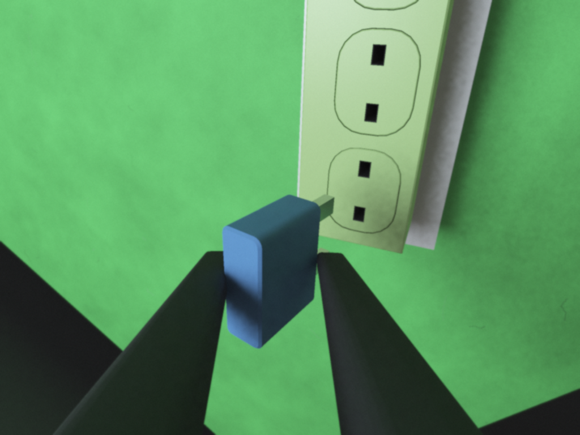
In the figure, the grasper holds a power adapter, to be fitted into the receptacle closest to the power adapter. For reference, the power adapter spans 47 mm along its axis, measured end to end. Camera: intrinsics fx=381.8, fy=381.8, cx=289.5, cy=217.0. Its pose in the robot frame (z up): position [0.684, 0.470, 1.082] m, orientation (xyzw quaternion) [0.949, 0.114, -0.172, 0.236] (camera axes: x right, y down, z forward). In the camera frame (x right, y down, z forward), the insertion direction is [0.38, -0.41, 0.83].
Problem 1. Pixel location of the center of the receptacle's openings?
(361, 192)
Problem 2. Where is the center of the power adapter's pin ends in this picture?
(327, 230)
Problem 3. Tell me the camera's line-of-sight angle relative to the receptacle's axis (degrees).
25
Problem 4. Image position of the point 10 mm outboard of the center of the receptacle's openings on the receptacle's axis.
(356, 200)
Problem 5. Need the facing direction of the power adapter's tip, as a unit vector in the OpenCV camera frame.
[0.59, -0.34, 0.73]
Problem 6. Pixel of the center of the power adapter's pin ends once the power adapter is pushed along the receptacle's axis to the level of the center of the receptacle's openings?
(354, 191)
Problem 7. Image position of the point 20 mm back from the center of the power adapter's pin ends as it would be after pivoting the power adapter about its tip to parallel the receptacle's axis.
(308, 257)
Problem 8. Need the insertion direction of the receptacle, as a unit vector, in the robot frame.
[0.00, 0.00, -1.00]
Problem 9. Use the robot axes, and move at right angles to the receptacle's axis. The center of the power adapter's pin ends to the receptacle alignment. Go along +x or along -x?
+x
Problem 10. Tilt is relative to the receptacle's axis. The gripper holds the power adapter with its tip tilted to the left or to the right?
The tip is tilted to the right.
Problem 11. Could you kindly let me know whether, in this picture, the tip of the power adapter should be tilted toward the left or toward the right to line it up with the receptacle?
The tip should be tilted toward the left.
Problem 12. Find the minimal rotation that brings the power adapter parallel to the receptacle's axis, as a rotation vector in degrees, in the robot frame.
[-1, 14, 0]
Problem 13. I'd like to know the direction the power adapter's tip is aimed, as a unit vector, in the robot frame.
[0.24, 0.02, -0.97]
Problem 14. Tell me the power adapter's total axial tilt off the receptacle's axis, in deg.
14
